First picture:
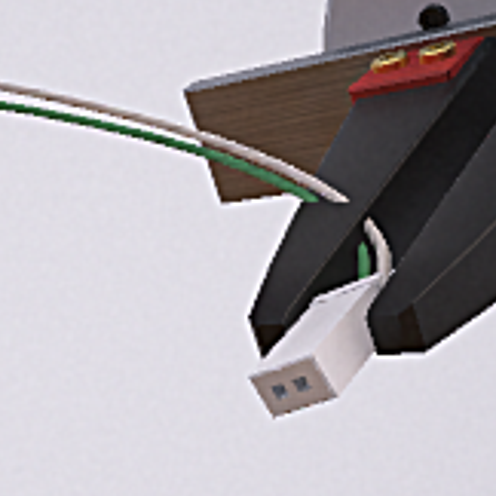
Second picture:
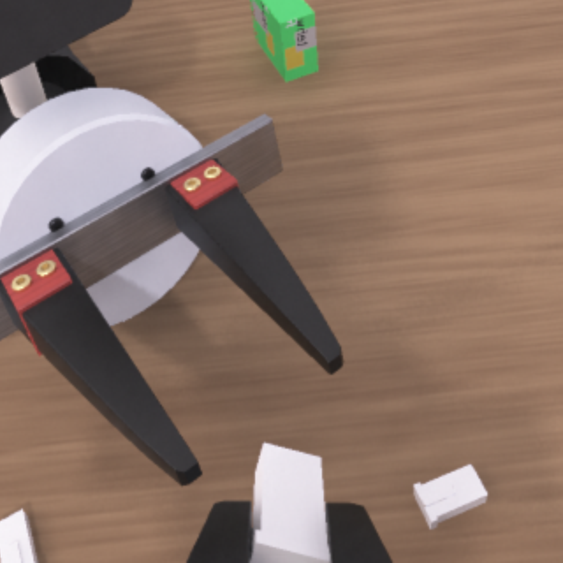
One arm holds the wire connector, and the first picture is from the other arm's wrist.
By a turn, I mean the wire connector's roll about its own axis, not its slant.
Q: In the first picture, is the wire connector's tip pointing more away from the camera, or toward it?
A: Toward
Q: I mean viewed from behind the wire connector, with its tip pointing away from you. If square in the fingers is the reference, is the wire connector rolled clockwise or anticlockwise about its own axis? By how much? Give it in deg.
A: 15° clockwise
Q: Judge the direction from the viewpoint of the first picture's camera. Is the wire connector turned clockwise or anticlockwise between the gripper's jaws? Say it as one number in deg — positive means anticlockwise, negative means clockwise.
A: 15
